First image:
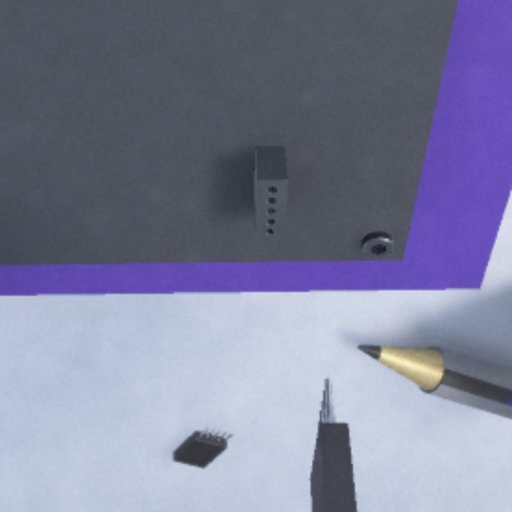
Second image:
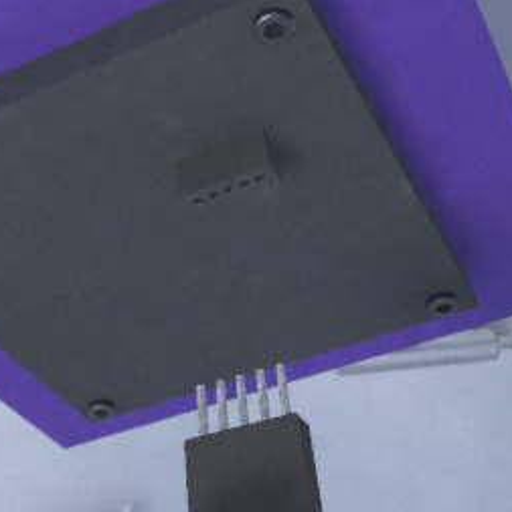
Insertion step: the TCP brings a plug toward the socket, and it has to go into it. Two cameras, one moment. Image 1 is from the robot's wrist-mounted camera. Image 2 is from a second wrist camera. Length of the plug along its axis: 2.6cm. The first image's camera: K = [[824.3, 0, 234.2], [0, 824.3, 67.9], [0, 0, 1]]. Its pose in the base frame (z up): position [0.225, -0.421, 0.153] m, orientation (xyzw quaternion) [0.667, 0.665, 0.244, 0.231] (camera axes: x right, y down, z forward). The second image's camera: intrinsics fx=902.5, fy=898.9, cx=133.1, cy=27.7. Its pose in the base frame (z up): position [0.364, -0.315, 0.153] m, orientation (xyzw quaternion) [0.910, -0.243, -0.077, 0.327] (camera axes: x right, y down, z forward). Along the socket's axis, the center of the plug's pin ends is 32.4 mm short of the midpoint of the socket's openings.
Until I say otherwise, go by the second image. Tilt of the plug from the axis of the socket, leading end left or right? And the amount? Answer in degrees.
1 deg right
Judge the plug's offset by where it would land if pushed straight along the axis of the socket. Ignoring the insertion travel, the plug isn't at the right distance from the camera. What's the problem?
It's too close to the camera.
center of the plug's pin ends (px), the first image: (324, 401)
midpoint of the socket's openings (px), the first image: (271, 211)
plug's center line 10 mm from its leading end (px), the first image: (330, 478)
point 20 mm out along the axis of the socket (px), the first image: (278, 319)
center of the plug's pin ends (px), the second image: (239, 376)
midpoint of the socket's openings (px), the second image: (229, 190)
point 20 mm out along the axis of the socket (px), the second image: (245, 307)
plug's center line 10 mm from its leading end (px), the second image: (249, 463)
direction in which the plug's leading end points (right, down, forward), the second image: [-0.01, -0.66, 0.75]
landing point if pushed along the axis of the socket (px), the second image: (215, 169)
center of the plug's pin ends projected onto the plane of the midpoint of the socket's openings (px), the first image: (303, 212)
